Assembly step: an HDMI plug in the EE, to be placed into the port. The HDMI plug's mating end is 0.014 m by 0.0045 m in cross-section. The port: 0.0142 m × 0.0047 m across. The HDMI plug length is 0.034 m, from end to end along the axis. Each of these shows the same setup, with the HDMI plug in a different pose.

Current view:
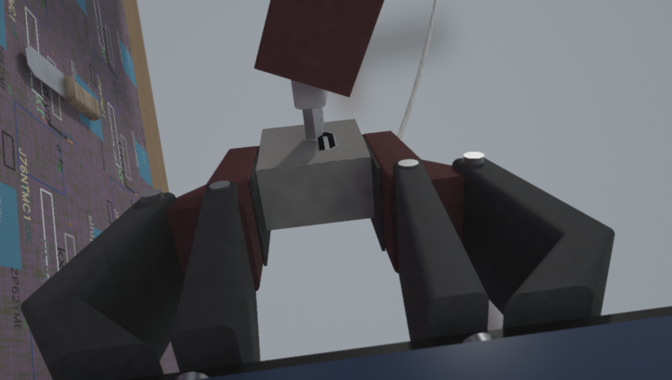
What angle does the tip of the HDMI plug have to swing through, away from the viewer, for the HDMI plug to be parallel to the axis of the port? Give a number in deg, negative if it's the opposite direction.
0

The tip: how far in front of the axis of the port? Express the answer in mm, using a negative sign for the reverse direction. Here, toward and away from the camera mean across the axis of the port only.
-1.5

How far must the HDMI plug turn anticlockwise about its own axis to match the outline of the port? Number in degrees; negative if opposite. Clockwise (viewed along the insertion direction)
7

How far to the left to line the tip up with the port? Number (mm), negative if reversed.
-2.7
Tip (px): [315, 130]

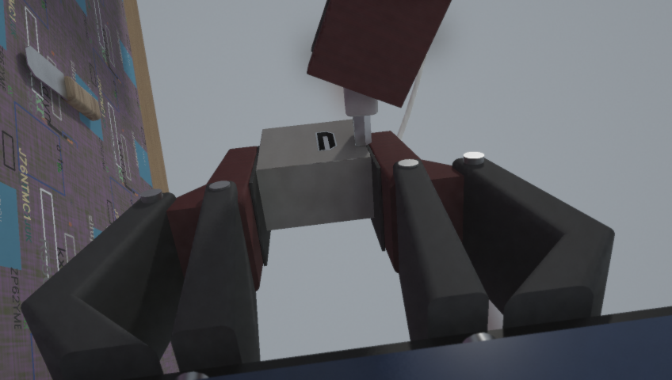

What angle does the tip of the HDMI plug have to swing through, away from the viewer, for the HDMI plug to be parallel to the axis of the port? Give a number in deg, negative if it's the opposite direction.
0

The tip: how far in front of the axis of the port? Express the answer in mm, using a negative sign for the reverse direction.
2.5

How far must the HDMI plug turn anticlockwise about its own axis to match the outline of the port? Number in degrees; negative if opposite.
4

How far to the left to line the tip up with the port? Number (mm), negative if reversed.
10.5
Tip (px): [362, 137]

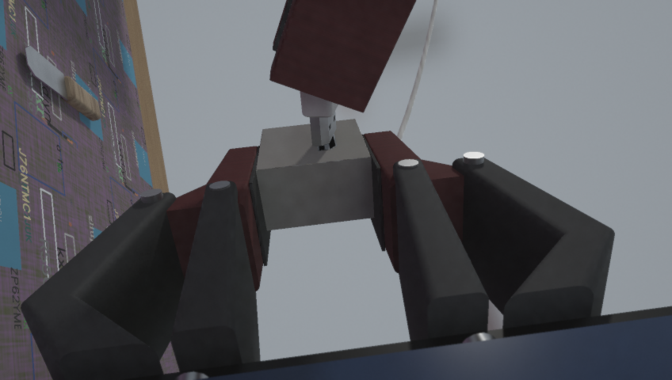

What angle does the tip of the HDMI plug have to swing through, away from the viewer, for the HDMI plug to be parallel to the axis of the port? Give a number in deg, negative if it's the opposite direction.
-4

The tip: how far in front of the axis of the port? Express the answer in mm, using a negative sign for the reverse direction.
0.0

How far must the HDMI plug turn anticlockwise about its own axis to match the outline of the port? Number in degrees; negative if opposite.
17

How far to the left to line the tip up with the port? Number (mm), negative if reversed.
0.0
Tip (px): [325, 135]

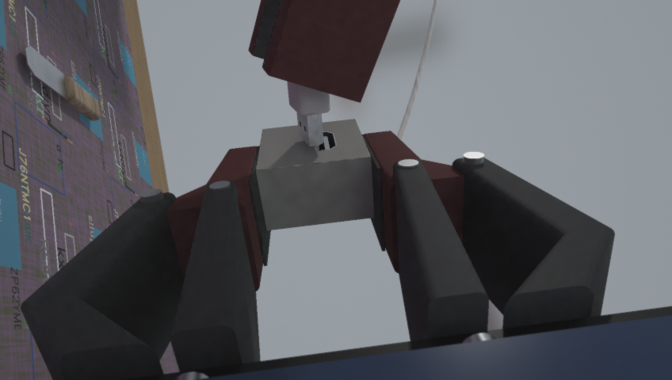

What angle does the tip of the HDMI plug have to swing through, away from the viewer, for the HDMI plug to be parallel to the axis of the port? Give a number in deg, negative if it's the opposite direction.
5

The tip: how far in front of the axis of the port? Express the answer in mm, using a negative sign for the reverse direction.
2.6

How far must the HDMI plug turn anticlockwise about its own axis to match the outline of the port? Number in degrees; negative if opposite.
-12

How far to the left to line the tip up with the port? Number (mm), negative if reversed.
-4.1
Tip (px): [311, 139]

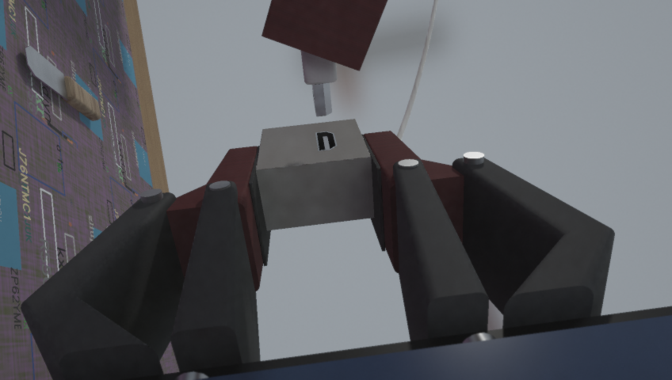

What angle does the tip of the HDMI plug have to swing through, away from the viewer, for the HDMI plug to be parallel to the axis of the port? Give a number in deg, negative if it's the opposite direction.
0

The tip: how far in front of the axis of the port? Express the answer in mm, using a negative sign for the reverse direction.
0.0

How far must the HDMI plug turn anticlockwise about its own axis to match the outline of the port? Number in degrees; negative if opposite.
0

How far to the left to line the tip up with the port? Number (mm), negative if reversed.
0.0
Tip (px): [322, 108]

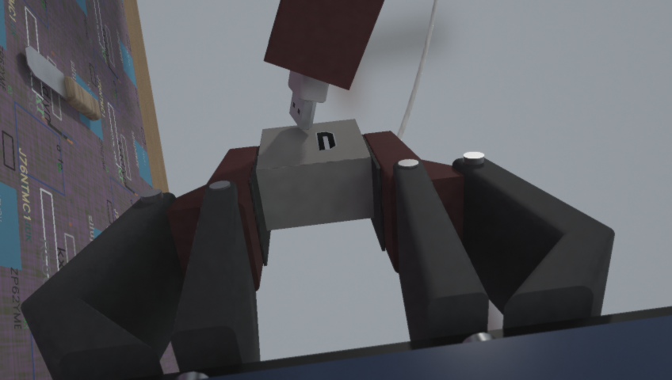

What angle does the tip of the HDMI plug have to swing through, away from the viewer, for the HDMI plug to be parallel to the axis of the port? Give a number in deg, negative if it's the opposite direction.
0

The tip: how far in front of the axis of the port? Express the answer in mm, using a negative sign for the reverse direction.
-13.0

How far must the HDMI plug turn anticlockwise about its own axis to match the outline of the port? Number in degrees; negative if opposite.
-13

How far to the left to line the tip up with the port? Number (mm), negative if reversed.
-6.9
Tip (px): [300, 121]

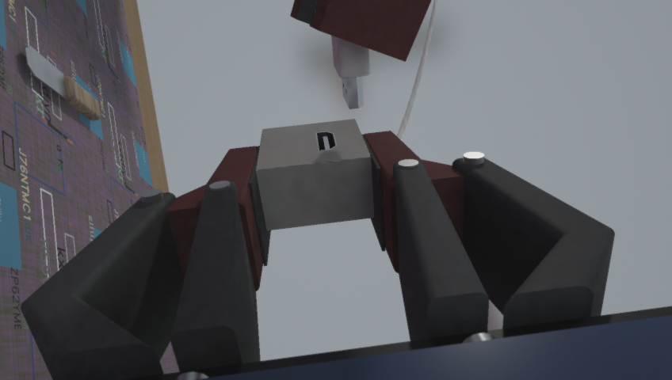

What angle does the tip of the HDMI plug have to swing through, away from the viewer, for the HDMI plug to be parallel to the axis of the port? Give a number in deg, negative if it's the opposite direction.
0

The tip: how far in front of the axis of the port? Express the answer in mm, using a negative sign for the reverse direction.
-5.4

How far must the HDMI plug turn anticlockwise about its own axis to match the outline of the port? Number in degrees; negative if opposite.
-1

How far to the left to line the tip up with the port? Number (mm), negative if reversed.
8.9
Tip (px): [353, 101]

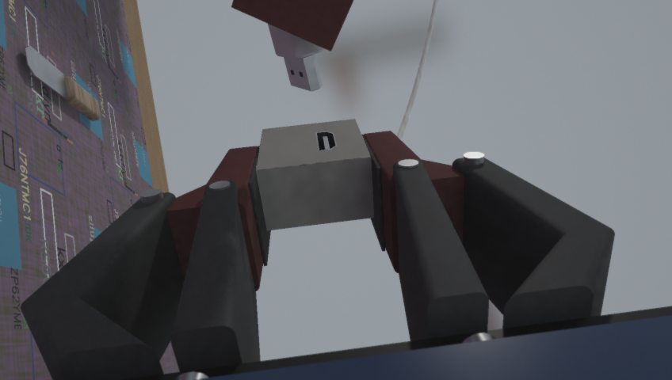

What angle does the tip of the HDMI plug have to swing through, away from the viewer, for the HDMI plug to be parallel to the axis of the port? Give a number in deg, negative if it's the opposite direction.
2

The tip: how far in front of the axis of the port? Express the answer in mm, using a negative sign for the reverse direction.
0.3

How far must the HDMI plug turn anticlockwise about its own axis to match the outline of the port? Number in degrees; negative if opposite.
-23

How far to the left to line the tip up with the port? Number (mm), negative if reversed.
-3.5
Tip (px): [307, 86]
